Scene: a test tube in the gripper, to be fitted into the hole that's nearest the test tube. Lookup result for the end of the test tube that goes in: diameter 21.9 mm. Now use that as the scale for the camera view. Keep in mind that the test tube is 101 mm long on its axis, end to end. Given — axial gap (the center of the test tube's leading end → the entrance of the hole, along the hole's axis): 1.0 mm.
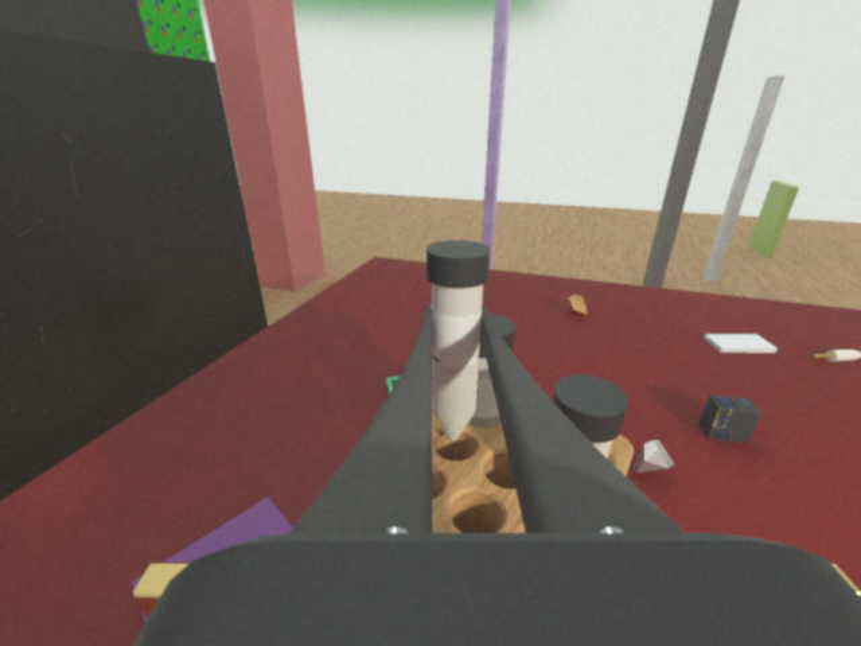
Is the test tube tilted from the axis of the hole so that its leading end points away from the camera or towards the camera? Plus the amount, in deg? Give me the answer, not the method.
0.0°
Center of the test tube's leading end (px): (452, 437)
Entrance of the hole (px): (455, 442)
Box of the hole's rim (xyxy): [433, 427, 476, 458]
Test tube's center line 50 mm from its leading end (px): (454, 354)
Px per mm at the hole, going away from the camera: 1.4
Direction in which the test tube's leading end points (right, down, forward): [0.00, 0.89, 0.45]
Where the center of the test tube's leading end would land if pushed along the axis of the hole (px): (452, 438)
